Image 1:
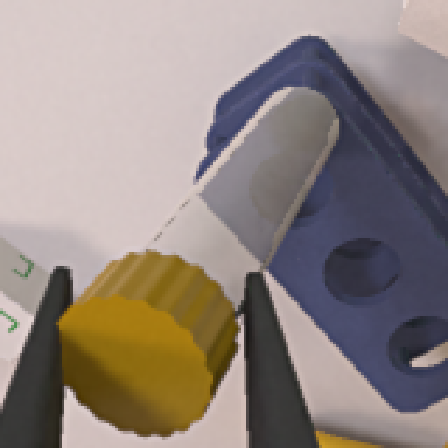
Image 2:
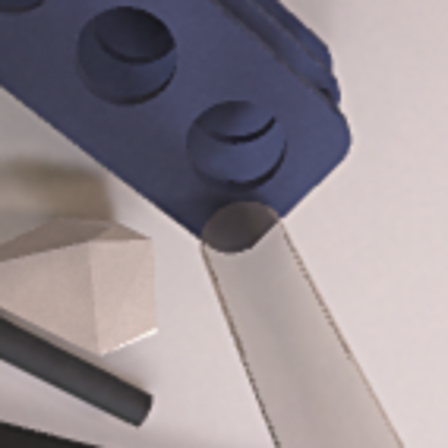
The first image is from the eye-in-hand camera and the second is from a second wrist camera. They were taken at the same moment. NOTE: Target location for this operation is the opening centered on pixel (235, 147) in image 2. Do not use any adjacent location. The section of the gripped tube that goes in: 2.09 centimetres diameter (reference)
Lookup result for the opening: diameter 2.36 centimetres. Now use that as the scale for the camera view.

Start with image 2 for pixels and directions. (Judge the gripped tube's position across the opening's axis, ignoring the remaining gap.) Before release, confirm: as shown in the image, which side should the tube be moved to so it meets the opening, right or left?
Left
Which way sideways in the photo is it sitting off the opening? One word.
right
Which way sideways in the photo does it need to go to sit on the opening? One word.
left
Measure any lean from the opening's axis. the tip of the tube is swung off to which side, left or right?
left
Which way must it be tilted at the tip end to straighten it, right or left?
right
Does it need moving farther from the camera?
No.
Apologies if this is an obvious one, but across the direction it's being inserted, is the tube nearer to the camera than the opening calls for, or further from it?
further
